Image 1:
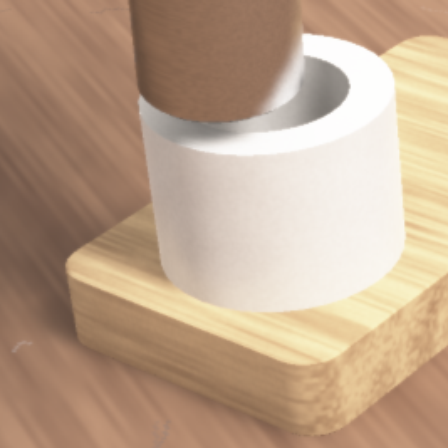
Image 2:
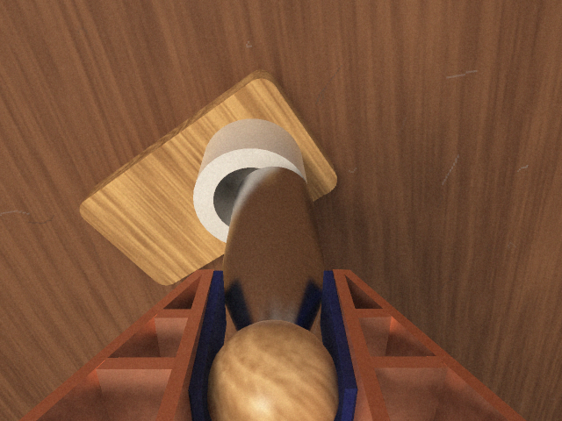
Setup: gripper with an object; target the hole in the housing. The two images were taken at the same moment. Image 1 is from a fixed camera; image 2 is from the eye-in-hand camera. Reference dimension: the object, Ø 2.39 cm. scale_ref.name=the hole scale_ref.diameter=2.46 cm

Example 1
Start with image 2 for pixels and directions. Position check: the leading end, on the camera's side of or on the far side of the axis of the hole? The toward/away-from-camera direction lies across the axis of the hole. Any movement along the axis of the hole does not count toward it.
camera's side

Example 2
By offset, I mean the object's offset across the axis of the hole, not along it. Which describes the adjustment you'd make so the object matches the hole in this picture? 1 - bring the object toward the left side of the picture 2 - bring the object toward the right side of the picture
1

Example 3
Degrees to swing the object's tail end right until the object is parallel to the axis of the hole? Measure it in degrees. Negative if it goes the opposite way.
1

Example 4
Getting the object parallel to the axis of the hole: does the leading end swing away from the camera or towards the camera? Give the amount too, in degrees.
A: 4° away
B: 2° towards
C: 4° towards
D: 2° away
C

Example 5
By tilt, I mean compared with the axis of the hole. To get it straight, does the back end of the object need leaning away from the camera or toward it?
Away from the camera

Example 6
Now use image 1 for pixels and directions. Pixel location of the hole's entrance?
(266, 91)

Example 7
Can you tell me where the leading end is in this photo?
(221, 79)

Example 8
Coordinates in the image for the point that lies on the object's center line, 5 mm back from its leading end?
(218, 49)

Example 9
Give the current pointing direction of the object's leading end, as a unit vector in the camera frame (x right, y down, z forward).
[0.01, 0.76, 0.64]

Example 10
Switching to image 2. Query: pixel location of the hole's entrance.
(251, 202)

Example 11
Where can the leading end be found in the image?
(273, 201)

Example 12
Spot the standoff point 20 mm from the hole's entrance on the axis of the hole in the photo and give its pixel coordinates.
(250, 238)

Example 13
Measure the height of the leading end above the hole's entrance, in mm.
5 mm

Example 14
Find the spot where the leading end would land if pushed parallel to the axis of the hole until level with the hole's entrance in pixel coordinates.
(273, 194)

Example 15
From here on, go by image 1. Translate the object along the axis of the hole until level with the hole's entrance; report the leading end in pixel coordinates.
(224, 109)

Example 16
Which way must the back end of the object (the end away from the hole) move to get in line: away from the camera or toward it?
Away from the camera
